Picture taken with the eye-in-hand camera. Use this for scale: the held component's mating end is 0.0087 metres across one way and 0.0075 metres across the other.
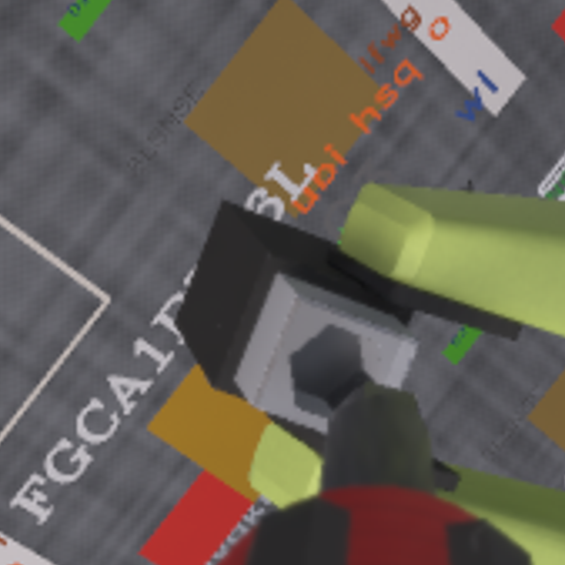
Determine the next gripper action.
Swing the held component's rear end 11 deg to the right and 5 deg toward the bottom of the picture, pivoting on its tip. Twist it 7 deg clockwise, as seen from its rear end. Move the held component 0.8 mm to the left and 1.2 mm toward the top of the picture. Then push it straight in.

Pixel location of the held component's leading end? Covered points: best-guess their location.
(378, 428)

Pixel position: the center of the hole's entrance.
(336, 374)

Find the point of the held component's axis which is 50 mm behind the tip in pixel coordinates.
(375, 547)

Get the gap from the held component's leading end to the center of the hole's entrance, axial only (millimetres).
15.7 mm

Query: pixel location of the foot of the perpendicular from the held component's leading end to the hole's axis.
(369, 414)

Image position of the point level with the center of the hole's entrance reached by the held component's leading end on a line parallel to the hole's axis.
(345, 387)
